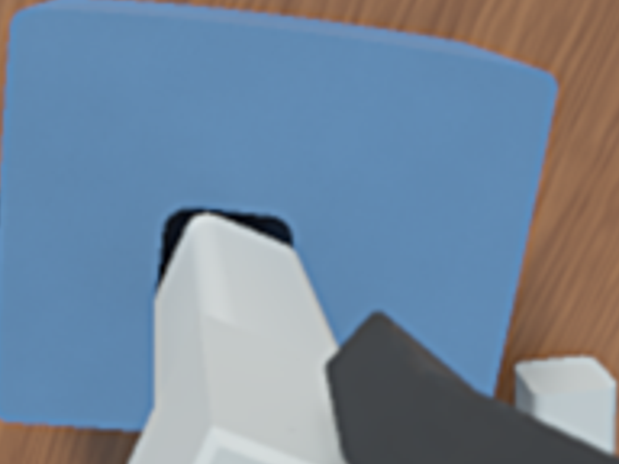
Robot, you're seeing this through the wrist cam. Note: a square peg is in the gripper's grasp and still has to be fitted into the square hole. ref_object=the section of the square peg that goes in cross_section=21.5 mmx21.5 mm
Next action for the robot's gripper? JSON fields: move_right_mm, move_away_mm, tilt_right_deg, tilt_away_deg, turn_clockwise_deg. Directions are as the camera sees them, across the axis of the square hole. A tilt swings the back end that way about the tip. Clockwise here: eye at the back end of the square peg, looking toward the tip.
{"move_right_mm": -0.3, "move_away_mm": -0.7, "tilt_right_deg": -1, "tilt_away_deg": 0, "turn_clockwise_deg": -18}
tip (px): (226, 284)
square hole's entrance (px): (223, 273)
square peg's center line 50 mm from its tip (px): (247, 387)
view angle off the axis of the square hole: 16°
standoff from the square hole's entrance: 5.0 mm
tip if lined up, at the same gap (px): (224, 281)
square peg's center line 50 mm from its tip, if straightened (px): (241, 386)
